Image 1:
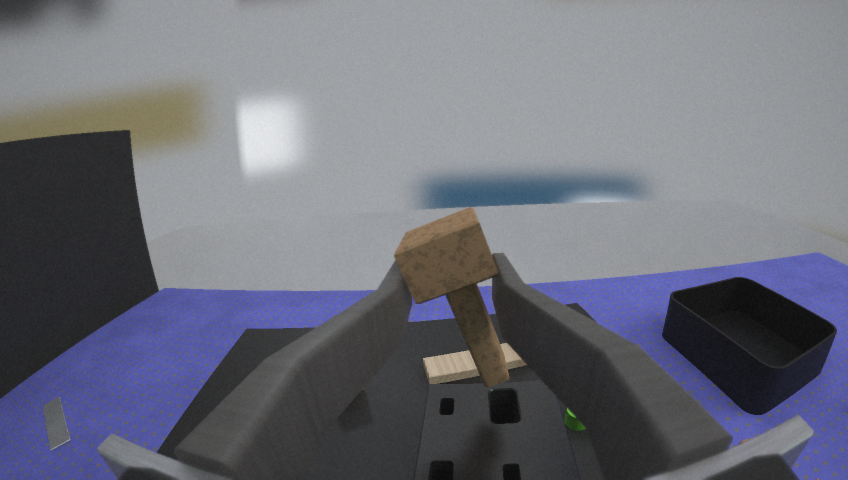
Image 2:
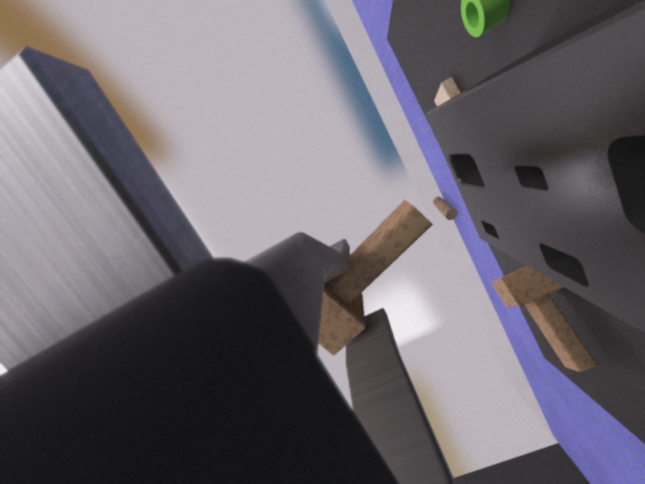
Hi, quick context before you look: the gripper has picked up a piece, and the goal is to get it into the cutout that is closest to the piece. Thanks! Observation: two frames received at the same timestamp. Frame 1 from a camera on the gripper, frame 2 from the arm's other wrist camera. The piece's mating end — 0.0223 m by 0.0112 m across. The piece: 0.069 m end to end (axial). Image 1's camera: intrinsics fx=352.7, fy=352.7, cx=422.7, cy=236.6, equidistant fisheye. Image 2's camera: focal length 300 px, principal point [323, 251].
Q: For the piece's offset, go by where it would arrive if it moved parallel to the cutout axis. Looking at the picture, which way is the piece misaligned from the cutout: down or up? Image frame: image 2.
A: Down
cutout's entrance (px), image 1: [504, 404]
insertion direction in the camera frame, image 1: [0.07, 0.96, 0.26]
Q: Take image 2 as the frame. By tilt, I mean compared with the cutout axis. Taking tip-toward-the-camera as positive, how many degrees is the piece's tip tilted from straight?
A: 5.7 degrees
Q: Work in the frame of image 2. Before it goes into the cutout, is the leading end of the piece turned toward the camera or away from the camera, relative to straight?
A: toward
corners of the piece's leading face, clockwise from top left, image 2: [403, 198], [413, 205], [434, 225], [421, 215]
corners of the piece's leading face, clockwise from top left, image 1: [481, 359], [503, 351], [510, 379], [484, 388]
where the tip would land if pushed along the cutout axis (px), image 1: [492, 406]
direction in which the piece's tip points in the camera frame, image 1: [0.39, 0.90, 0.19]
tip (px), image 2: [417, 211]
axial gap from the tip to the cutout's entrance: 23.2 mm
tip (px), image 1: [494, 369]
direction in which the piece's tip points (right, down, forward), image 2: [0.66, -0.70, -0.27]
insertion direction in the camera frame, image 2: [0.87, -0.46, -0.19]
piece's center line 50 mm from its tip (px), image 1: [454, 270]
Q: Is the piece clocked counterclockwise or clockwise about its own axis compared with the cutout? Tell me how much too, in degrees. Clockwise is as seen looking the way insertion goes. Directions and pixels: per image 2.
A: counterclockwise, 2.3°
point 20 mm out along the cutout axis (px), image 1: [506, 372]
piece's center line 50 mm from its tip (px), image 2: [337, 290]
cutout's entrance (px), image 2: [465, 170]
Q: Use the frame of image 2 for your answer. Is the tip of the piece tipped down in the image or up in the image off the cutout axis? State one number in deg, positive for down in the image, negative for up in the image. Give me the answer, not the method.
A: -18.1
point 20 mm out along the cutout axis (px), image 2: [418, 195]
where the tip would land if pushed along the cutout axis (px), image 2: [471, 183]
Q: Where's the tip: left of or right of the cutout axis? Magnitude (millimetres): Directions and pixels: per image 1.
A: left, 5.3 mm
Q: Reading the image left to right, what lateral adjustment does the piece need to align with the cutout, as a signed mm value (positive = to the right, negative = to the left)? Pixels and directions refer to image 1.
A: +5.3 mm
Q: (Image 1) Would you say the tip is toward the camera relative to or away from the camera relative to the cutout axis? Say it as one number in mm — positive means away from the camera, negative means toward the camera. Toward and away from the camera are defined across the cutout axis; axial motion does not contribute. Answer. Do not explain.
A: -1.7
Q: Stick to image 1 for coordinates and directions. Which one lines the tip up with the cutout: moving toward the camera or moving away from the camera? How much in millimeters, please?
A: away, 1.7 mm
